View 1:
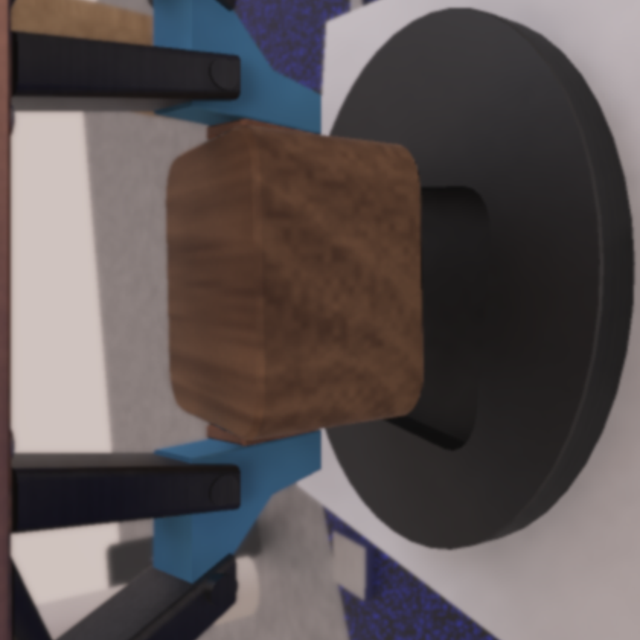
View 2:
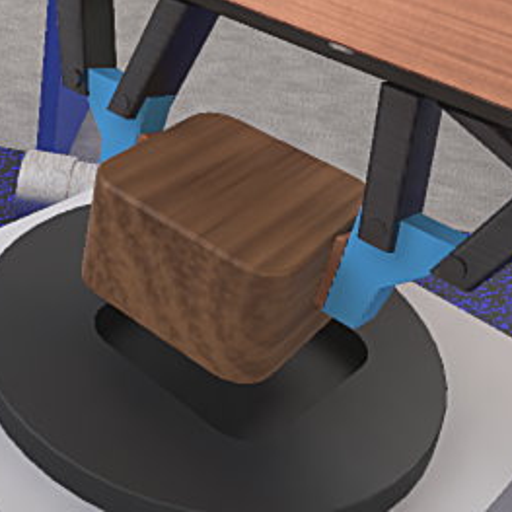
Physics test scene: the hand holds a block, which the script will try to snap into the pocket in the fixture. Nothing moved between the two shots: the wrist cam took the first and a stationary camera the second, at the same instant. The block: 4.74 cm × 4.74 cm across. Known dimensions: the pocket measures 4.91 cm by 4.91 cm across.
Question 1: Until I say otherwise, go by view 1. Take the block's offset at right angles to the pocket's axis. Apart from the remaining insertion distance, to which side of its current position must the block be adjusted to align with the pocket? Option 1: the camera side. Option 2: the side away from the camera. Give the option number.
1
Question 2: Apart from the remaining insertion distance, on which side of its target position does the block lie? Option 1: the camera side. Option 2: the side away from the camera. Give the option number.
2
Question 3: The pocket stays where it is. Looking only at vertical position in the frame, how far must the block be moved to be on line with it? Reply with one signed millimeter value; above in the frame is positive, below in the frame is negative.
-5.4 mm
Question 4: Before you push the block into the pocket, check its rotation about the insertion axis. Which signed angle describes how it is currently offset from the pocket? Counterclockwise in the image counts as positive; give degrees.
+6°
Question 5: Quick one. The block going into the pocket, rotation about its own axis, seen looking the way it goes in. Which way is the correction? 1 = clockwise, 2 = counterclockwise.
1
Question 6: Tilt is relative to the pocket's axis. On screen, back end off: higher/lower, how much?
Lower, 2°
